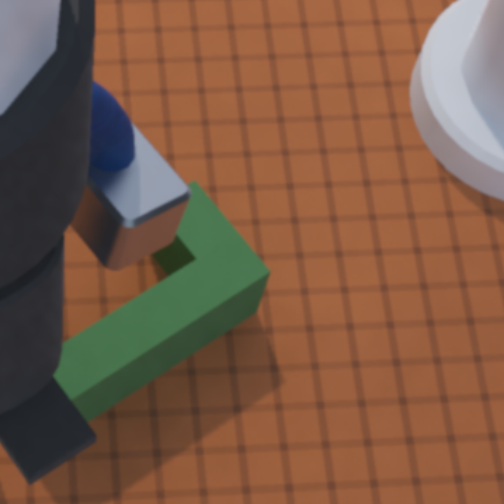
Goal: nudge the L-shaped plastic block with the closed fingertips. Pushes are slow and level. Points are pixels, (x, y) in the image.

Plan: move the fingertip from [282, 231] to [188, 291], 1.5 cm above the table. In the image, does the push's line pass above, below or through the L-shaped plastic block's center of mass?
Through it

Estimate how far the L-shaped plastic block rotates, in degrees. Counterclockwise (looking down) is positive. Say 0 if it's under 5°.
0
